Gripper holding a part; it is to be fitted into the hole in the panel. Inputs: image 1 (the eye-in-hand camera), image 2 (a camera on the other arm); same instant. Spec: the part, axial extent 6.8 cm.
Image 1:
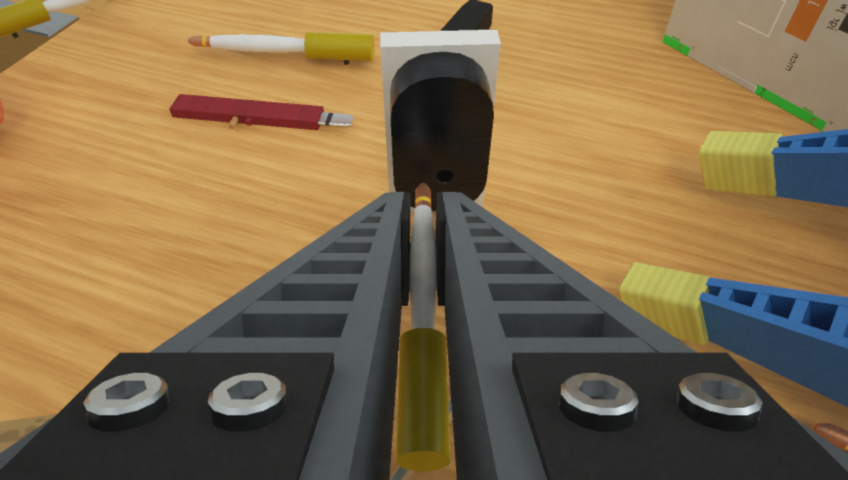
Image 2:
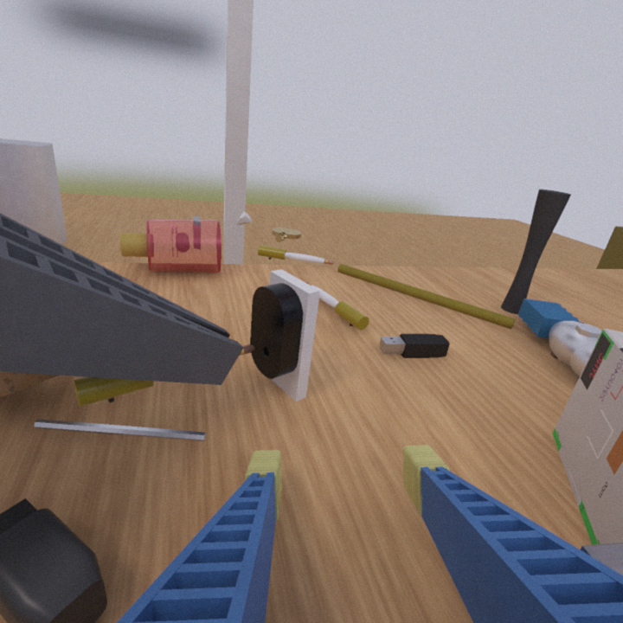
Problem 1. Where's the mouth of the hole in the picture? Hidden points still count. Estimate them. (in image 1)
[445, 176]
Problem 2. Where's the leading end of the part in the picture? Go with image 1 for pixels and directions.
[423, 185]
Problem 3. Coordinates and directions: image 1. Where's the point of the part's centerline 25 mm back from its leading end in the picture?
[423, 265]
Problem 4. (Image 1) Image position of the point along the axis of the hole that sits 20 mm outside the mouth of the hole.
[451, 237]
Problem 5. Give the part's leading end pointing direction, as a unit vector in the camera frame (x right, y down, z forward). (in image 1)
[0.00, -0.75, 0.66]
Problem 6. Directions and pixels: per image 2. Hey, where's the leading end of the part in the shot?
[253, 347]
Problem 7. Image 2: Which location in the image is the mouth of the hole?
[265, 351]
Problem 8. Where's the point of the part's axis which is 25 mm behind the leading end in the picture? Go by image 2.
[198, 361]
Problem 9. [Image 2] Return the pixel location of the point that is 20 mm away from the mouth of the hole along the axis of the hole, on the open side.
[224, 364]
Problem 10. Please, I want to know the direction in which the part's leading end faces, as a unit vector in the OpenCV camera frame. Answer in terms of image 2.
[0.80, -0.18, 0.58]
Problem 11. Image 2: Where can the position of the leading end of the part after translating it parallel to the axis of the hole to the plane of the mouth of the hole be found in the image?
[258, 346]
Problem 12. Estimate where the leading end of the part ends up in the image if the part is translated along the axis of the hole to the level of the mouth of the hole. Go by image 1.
[422, 177]
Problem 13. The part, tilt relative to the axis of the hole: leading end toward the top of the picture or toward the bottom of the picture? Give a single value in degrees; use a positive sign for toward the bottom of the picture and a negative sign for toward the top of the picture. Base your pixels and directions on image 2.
2
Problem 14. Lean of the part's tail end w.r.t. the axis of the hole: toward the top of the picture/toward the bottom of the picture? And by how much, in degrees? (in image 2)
Up, 2°
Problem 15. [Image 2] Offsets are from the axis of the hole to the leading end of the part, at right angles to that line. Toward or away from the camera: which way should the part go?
Toward the camera
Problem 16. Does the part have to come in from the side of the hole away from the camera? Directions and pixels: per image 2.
Yes
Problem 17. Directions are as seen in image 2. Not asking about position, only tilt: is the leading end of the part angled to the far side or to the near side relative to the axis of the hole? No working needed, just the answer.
Near side
